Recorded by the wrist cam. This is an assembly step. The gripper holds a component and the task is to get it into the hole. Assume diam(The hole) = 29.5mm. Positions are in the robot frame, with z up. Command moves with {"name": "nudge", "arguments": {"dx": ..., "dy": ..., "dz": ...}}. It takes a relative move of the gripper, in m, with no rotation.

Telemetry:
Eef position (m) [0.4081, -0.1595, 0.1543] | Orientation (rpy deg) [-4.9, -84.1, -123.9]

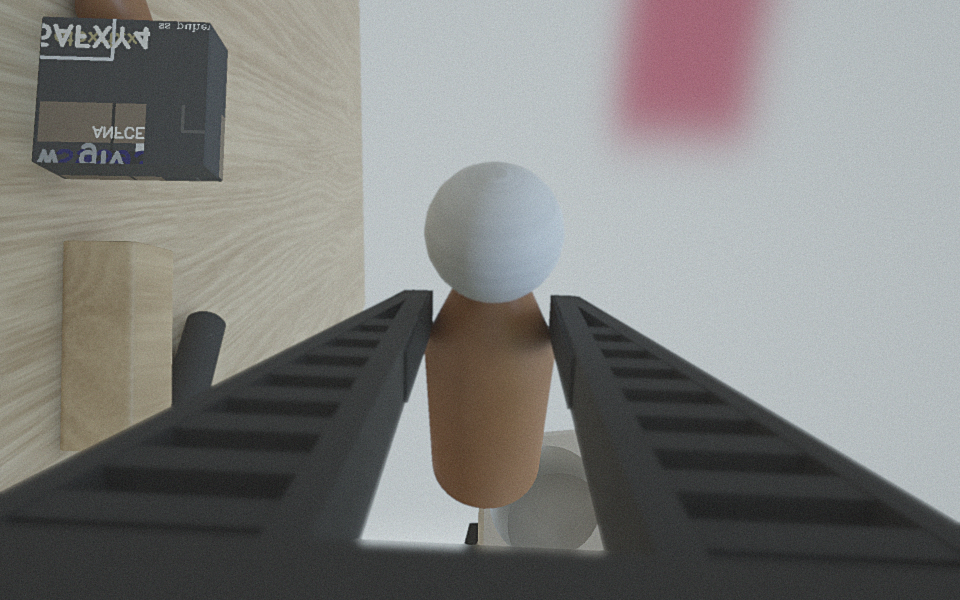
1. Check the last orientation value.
[-4.9, -84.1, -123.9]
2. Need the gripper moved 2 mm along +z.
{"name": "nudge", "arguments": {"dx": 0.0000, "dy": 0.0000, "dz": 0.0020}}
